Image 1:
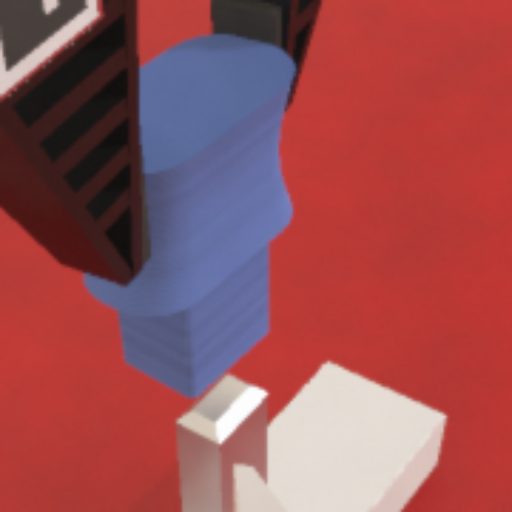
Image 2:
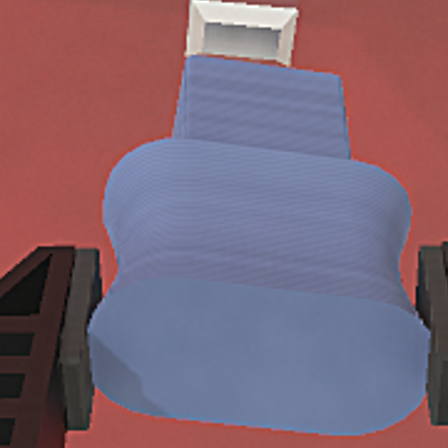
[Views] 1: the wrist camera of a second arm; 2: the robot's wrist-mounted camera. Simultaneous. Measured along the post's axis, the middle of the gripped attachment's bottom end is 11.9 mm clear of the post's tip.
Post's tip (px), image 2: (241, 41)

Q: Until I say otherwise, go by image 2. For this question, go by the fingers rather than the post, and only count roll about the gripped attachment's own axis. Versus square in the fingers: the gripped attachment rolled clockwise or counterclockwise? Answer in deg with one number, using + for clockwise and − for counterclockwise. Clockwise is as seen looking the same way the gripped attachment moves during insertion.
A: 10

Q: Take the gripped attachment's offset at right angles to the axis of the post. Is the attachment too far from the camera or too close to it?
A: Too far from the camera, by 2.9 mm.

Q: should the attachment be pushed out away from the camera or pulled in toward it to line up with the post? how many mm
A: pulled in toward the camera, 2.9 mm
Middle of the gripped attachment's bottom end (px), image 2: (255, 111)
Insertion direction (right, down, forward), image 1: [0.04, 0.66, 0.75]

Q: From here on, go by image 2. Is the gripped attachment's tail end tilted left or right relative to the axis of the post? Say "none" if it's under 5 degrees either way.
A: none

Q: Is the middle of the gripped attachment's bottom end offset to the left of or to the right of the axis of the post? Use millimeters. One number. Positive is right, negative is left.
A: 1.9

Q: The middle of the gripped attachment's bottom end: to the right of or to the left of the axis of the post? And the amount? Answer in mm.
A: Right, 1.9 mm
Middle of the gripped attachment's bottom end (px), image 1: (197, 346)
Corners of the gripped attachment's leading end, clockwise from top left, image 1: (121, 361), (201, 294), (272, 330), (193, 402)
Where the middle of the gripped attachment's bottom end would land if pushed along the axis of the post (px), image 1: (200, 399)
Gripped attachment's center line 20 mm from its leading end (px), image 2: (258, 213)
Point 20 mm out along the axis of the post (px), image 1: (218, 304)
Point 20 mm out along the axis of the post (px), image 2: (239, 129)

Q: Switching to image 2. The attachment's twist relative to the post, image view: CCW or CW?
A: CW
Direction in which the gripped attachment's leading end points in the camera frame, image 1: [0.05, 0.65, 0.76]
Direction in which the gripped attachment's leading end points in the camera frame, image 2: [-0.03, -0.52, 0.85]
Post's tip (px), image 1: (221, 398)
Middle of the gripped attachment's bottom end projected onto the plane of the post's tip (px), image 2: (255, 60)
